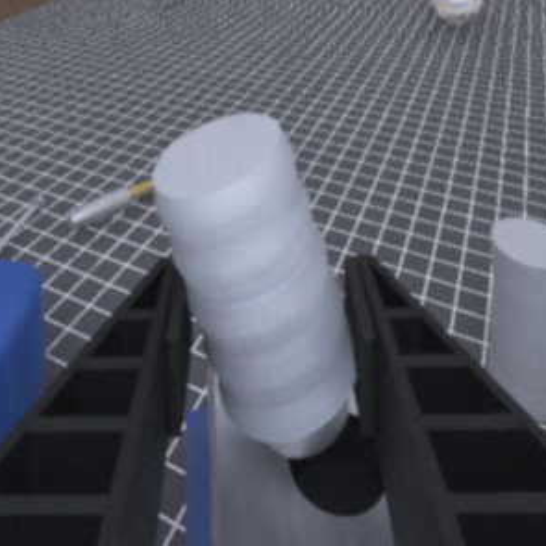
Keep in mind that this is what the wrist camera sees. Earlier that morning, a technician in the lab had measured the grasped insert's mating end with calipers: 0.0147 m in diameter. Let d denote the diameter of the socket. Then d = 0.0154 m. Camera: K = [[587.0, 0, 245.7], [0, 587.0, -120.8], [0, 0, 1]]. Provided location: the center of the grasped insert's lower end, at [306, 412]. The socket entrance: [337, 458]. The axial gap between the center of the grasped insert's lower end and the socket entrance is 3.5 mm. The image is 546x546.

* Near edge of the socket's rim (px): [339, 516]
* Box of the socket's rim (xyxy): [287, 408, 389, 516]
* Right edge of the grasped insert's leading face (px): [348, 404]
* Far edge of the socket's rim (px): [336, 409]
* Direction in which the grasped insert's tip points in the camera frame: [0.32, 0.95, 0.00]
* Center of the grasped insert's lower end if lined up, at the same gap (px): [337, 437]
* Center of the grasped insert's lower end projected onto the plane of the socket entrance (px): [306, 432]
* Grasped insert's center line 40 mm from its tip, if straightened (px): [304, 174]
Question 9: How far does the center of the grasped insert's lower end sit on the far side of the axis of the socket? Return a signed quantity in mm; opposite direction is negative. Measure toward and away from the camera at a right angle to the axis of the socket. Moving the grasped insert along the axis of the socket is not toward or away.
3.3
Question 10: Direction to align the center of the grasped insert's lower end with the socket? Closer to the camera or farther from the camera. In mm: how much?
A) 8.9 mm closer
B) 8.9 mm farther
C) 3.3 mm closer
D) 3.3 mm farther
C
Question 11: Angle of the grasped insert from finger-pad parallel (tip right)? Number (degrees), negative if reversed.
18.0
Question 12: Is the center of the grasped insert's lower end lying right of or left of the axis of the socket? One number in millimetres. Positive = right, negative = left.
-4.8
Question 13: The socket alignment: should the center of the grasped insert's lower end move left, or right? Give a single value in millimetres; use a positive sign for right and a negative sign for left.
4.8
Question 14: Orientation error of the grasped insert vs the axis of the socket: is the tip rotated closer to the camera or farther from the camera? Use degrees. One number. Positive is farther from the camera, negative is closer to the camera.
-2.6
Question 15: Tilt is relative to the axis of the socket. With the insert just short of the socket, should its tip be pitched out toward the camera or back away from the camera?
Back away from the camera
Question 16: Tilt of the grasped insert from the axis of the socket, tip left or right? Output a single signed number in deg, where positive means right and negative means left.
18.4
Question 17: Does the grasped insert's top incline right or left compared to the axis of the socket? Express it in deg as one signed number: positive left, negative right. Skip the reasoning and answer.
18.4
